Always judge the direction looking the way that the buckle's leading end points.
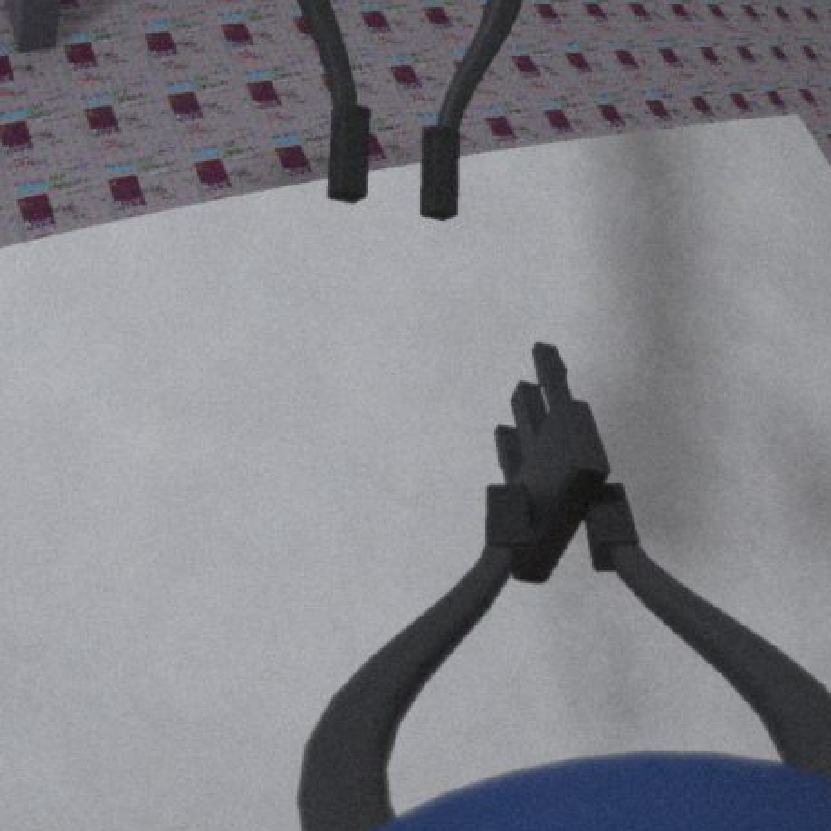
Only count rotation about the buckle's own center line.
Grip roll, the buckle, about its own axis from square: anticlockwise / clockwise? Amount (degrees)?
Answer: clockwise, 20 degrees
